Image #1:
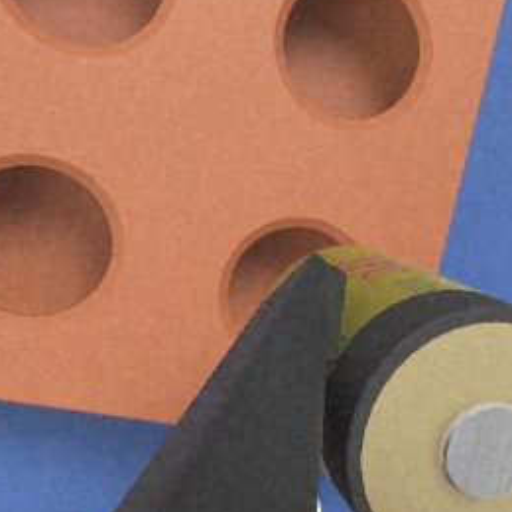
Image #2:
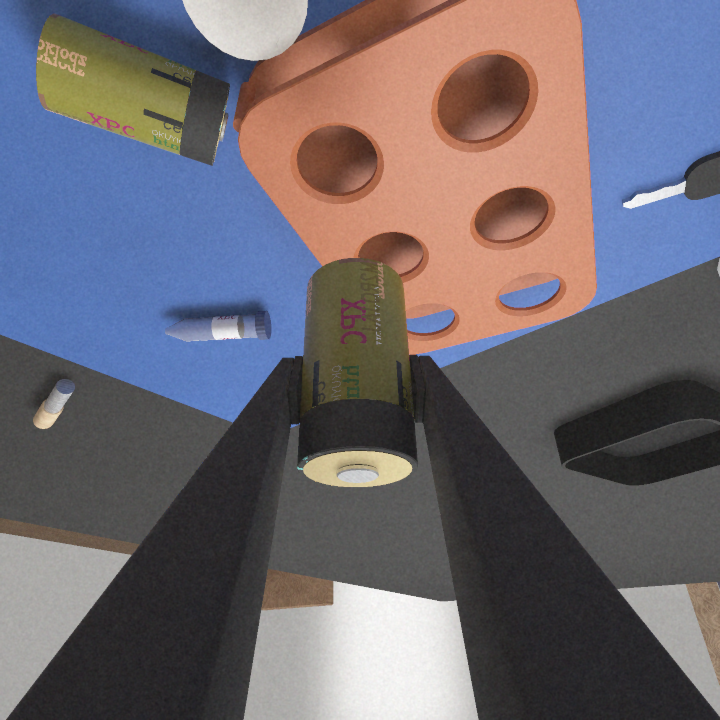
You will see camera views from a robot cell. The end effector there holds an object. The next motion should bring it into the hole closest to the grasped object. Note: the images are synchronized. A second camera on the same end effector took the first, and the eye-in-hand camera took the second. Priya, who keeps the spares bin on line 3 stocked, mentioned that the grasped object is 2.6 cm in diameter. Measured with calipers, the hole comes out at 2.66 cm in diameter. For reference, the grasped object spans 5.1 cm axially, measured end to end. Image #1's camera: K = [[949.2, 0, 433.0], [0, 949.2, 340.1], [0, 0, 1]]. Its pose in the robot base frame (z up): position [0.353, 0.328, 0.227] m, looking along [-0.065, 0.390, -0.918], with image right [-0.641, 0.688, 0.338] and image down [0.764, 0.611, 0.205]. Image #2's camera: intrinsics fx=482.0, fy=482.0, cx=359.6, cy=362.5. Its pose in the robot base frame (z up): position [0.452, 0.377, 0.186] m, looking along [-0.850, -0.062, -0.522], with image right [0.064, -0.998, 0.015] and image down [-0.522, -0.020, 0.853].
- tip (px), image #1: (345, 337)
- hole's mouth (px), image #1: (298, 296)
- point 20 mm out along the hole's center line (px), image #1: (322, 315)
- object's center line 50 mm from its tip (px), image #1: (485, 448)
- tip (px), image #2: (355, 290)
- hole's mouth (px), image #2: (337, 166)
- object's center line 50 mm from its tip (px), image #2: (357, 470)
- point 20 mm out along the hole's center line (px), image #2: (336, 208)
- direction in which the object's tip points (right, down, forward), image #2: [-0.01, -0.85, 0.52]
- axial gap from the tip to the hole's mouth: 52.7 mm
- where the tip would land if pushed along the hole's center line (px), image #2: (353, 165)
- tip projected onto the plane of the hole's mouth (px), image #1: (275, 281)
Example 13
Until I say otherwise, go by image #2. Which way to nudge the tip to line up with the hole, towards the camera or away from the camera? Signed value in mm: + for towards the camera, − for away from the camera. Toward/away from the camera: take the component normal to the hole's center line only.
-0.5
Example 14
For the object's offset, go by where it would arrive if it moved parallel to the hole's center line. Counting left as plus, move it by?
5.4 mm
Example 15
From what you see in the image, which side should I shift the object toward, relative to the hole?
The left
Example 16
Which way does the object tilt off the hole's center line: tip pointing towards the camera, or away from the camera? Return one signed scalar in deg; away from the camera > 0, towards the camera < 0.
0
